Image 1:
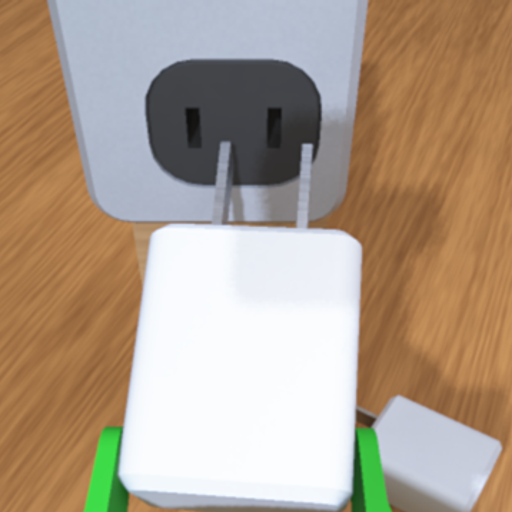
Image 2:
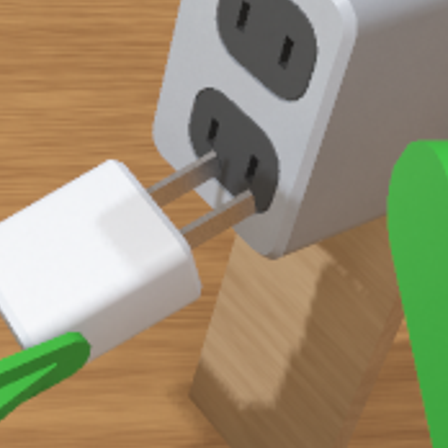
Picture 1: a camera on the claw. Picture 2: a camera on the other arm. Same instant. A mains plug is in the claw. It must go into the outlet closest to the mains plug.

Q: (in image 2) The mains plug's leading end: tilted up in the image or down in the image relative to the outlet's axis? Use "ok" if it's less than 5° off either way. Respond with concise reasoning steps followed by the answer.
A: Leading end at [236, 180]
50 mm back along its center line: [28, 300]
If it were straight, that would be at [31, 255]
The difference has a component of 43.5 px down in the image
At about 5.09 px/mm, that's 43.5 / 5.09 = 8.5 mm
Its rear end leans asin(8.5 / 50) = 10° that way, so its leading end points up in the image
So: Up
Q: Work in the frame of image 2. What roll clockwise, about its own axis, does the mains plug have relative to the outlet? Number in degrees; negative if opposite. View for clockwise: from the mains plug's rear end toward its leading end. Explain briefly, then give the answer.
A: Across its leading end, its midline runs from [216, 158] to [256, 202]
Matched to the outlet, that would run from [216, 157] to [256, 203]
So it's rolled about 2° counterclockwise
So: -2
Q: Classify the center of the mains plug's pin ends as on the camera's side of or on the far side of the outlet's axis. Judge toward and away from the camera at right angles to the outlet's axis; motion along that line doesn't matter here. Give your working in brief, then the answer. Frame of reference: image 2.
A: Image 2: leading end at [236, 180], outlet at [231, 150]
Image 1: leading end at [267, 153], outlet at [233, 128]
Let g be the gap along the axis, d the offset away from image 2's camera, and s the offset downward in image 2
s ≈ 6.0 mm
In image 2 it looks 1.4 mm out along the axis: 0.82 g + 0.57 d - 0.01 s = 1.4
In image 1 it looks 5.5 mm across the axis (right is positive): -0.55 d + 0.84 s = 5.5
Solving: g = 2.4 mm, d = -0.8 mm
So: Camera's side
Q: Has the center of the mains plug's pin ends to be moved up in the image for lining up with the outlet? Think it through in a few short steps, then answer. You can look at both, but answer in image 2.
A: Leading end at [236, 180], outlet at [231, 150]
Gap along the axis ≈ 2.4 mm
Pushed straight in, it lands at [245, 176]
Its miss has a component of 29.3 px down in the image
Scale that way ≈ 4.86 px/mm
Offset = 29.3 / 4.86 = 6.0 mm
So: Yes
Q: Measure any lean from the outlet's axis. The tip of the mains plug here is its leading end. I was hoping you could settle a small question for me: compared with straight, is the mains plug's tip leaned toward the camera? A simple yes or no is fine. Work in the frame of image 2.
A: Yes
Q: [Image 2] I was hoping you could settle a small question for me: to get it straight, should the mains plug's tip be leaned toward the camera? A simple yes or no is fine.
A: No
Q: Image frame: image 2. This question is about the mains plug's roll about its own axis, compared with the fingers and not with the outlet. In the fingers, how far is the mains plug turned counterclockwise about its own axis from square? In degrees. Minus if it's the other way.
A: 3
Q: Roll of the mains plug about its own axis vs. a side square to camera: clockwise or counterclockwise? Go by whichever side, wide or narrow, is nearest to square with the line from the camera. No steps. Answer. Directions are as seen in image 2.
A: Counterclockwise
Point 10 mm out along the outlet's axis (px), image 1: [232, 164]
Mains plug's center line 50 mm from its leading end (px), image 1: [240, 461]
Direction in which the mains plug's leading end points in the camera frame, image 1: [0.08, -0.95, 0.30]
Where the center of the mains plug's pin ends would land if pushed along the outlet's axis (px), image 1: [267, 145]
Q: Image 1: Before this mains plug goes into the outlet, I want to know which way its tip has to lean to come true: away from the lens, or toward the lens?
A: Away from the lens
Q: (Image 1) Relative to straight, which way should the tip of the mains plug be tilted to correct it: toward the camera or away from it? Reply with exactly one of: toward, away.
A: away
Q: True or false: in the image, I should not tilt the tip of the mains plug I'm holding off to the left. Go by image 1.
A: False
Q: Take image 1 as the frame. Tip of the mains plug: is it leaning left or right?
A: Right.
